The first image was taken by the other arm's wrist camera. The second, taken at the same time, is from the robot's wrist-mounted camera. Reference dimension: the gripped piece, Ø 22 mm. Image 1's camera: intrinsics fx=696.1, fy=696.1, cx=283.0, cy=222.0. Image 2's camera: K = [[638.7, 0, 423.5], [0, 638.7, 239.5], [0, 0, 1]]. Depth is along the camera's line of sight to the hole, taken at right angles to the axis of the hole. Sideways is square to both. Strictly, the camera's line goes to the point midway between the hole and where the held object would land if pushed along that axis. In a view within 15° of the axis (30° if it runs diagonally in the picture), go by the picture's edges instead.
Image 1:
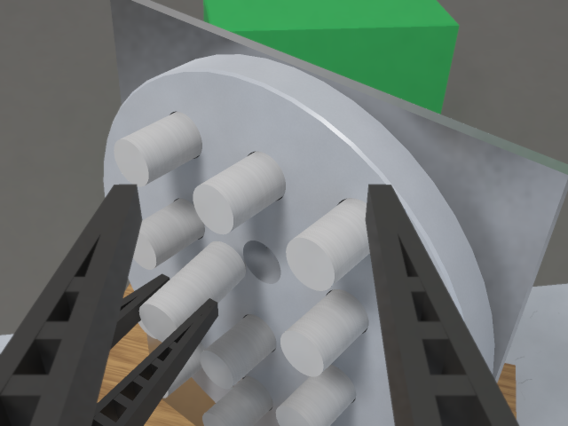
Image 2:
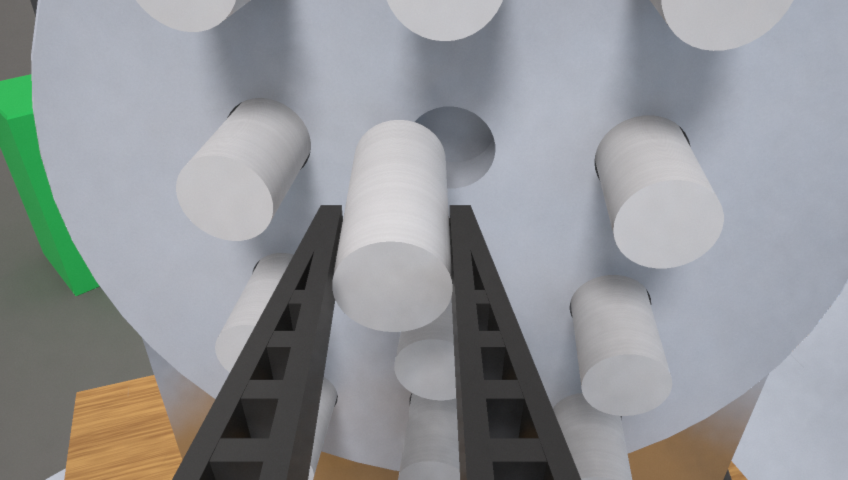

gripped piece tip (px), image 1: (226, 261)
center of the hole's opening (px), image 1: (261, 262)
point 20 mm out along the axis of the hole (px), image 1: (232, 284)
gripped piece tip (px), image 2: (400, 161)
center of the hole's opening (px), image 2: (450, 149)
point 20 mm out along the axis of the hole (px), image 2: (443, 187)
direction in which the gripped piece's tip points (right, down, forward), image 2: [0.00, -0.60, 0.80]
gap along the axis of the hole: 11.8 mm
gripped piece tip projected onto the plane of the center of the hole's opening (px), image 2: (406, 140)
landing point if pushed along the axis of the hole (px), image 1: (243, 248)

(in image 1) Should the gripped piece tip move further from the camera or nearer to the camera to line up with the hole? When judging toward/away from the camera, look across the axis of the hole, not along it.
nearer

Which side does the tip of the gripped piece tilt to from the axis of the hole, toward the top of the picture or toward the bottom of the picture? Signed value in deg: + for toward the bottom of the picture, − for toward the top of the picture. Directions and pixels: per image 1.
-7

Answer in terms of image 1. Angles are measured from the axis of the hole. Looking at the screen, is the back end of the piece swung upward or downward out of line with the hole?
downward

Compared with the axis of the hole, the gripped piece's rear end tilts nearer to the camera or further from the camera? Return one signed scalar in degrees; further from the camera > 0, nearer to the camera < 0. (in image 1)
-1

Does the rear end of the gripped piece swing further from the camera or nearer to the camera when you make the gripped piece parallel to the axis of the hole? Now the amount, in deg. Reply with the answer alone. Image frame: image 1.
further, 1°

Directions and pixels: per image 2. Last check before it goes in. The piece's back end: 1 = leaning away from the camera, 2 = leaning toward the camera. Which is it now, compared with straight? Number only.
1

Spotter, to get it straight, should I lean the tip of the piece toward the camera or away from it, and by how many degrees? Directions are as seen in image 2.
Away from the camera, 2°
